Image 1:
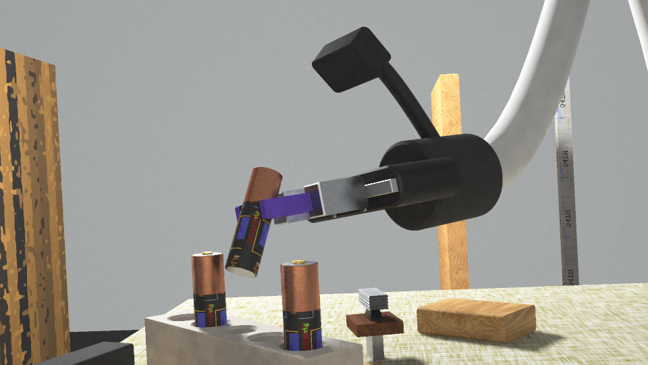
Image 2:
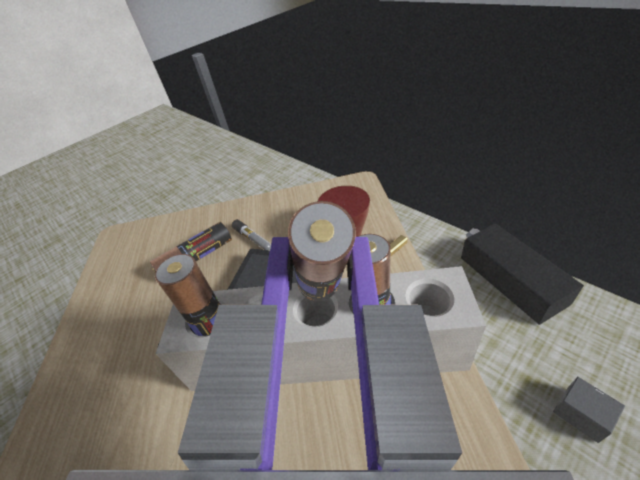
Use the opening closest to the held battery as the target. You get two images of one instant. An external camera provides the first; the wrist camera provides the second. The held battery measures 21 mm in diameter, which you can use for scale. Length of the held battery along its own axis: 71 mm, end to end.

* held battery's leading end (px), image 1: [240, 272]
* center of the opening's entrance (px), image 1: [238, 329]
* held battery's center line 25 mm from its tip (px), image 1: [250, 235]
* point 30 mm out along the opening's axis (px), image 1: [235, 281]
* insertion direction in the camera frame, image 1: [0.05, 1.00, 0.01]
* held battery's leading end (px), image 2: [318, 280]
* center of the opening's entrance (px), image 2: [315, 307]
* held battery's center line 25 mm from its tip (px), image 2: [319, 267]
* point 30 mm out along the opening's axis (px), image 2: [307, 274]
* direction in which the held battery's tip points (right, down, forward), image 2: [-0.02, 0.32, 0.95]
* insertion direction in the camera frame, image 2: [0.14, 0.71, 0.69]
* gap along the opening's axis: 34.4 mm
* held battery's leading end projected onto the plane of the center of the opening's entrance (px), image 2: [326, 318]
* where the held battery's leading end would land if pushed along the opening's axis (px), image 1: [243, 326]
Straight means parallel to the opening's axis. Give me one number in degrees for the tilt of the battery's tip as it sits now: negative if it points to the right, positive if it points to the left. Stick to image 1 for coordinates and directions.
+18°
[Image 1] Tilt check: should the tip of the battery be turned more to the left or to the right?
right
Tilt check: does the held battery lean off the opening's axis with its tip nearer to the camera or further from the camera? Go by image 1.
nearer
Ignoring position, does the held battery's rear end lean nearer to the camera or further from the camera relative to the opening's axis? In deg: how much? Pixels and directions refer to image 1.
22 degrees further
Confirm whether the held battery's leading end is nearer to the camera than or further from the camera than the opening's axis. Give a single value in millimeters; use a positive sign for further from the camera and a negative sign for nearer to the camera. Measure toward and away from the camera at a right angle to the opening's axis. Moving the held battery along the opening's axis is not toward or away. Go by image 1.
9.7
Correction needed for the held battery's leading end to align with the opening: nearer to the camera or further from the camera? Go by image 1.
nearer
